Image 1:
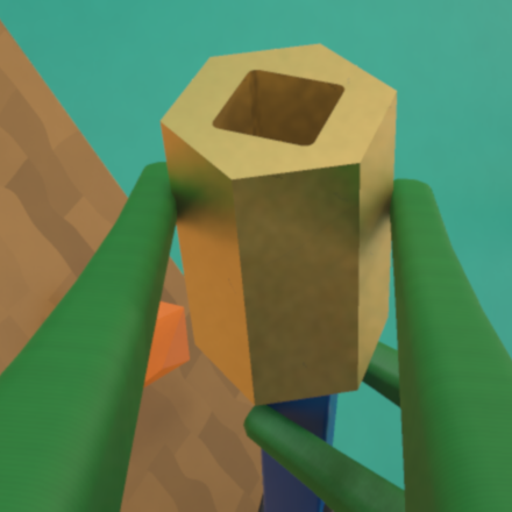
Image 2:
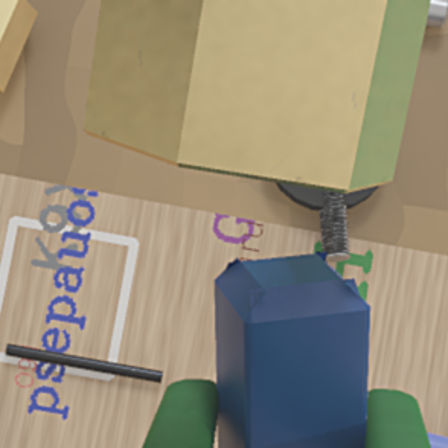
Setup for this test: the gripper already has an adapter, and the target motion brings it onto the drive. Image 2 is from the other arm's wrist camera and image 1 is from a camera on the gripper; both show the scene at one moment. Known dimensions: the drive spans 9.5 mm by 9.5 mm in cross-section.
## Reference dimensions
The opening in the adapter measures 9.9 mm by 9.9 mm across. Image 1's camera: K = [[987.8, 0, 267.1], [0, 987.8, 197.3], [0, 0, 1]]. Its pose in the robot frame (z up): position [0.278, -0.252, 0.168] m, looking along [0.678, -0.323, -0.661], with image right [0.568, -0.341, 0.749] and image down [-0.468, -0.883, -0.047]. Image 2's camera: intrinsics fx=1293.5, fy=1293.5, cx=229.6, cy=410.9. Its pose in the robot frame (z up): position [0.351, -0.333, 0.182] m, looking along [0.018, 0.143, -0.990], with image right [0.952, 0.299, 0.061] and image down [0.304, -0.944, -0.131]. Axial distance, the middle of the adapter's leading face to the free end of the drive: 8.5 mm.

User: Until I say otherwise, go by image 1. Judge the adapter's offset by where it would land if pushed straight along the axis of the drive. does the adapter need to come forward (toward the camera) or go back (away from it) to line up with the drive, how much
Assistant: back, 3.4 mm

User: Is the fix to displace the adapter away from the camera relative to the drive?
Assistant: Yes

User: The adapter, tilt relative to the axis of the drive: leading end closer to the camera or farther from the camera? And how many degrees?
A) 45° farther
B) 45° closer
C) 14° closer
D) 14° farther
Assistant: C

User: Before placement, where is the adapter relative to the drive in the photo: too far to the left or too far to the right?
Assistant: It's too far to the left.

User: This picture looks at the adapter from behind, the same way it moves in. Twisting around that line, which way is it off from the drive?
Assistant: Clockwise.

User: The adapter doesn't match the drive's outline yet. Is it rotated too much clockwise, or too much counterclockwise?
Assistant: It's rotated too much clockwise.
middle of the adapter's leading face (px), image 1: [292, 332]
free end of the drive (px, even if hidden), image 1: [301, 339]
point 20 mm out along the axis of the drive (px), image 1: [303, 253]
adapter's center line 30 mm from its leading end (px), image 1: [280, 120]
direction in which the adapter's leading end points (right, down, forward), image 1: [0.05, 0.75, 0.66]
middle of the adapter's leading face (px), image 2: [240, 159]
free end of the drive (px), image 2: [290, 270]
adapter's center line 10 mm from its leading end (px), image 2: [266, 11]
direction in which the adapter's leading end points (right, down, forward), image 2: [-0.17, 0.94, 0.30]
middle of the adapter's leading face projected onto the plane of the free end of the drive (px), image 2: [242, 273]
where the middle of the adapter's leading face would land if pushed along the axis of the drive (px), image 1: [292, 364]

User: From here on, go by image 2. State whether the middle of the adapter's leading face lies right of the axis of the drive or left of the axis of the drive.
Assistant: left

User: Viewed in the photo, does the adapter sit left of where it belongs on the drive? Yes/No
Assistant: Yes
